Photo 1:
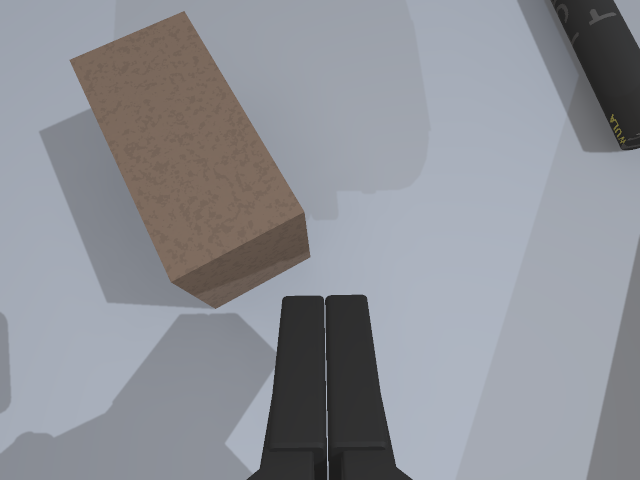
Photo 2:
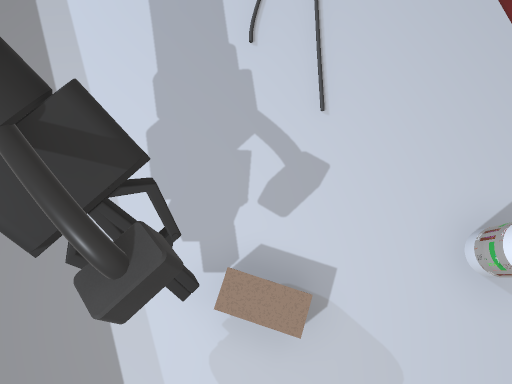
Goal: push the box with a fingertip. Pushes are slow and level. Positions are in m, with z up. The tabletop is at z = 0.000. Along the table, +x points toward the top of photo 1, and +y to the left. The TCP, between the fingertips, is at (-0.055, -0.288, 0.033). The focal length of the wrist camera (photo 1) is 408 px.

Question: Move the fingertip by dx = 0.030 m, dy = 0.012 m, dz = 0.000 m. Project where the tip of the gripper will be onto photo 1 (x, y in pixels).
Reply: (276, 204)

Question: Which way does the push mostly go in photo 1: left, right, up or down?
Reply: up

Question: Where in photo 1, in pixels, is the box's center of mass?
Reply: (200, 167)

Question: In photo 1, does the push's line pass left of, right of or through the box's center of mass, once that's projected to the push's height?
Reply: Right of it

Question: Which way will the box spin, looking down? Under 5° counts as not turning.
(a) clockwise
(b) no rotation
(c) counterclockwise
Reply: c
